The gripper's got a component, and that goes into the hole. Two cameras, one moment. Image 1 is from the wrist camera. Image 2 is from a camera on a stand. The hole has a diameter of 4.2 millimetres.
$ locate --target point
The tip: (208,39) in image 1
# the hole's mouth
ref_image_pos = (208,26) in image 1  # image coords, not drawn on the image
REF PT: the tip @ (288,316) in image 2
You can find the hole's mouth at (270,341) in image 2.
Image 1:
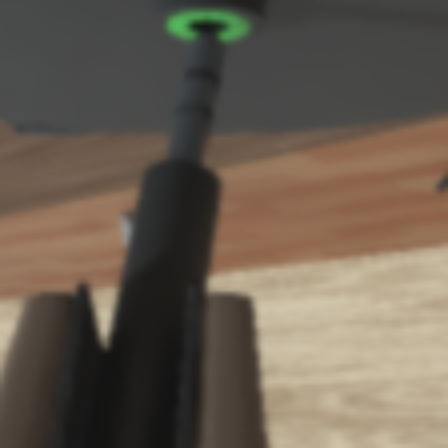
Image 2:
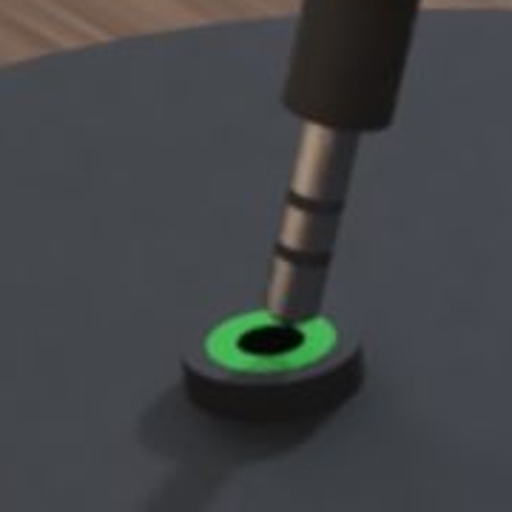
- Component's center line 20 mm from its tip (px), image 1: (169,253)
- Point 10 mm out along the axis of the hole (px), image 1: (203,134)
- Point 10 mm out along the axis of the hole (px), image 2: (255,195)
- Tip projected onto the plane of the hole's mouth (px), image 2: (290,342)
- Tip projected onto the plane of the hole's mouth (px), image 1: (209,21)

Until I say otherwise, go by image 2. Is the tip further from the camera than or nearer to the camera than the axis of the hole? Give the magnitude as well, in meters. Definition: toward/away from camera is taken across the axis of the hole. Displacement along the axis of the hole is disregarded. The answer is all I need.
0.0004 m nearer

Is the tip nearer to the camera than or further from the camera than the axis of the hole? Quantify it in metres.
0.0004 m nearer

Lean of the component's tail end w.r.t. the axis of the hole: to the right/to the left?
Right

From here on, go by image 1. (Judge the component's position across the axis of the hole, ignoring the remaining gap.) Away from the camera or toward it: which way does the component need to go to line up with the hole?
away

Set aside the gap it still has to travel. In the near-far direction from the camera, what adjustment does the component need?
Move it farther from the camera.
